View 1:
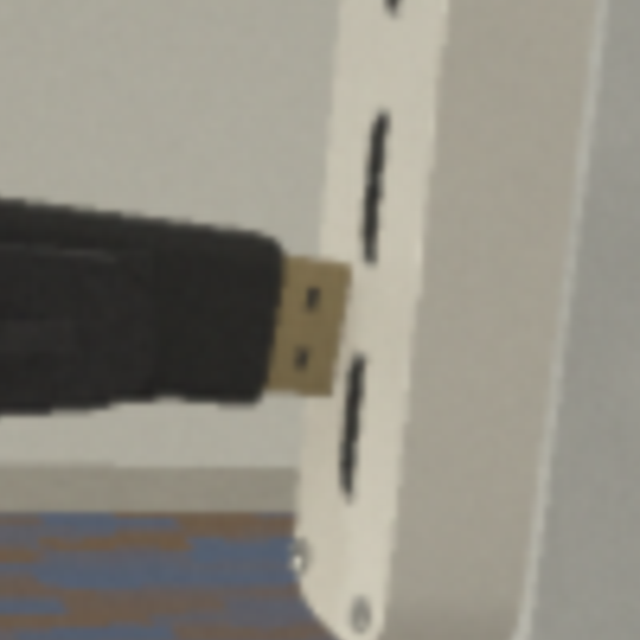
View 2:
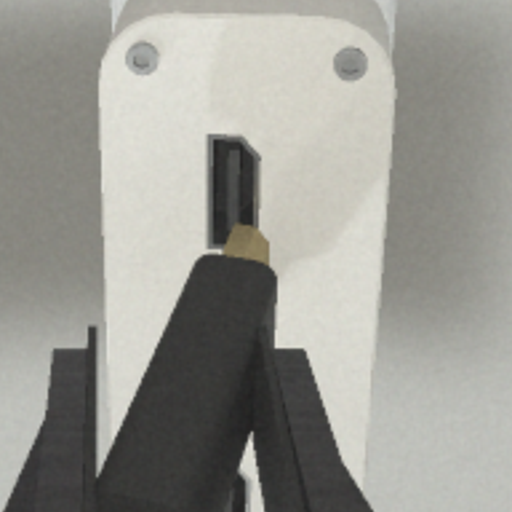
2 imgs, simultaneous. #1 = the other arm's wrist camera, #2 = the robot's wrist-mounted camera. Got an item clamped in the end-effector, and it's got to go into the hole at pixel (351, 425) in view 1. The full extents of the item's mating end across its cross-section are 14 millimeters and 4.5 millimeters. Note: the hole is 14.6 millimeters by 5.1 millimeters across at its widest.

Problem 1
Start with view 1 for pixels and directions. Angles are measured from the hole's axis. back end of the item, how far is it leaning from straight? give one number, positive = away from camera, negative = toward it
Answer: -10.7°

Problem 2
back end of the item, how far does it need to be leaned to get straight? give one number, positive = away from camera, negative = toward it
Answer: +10.7°

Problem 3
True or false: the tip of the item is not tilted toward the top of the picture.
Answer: True

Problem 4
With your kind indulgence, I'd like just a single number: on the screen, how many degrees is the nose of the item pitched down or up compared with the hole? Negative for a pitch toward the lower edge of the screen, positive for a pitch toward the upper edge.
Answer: -2.5°

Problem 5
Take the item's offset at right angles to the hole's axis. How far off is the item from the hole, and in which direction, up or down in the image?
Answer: 10 mm up

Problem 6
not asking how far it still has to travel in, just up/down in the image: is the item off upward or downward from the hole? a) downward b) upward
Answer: b
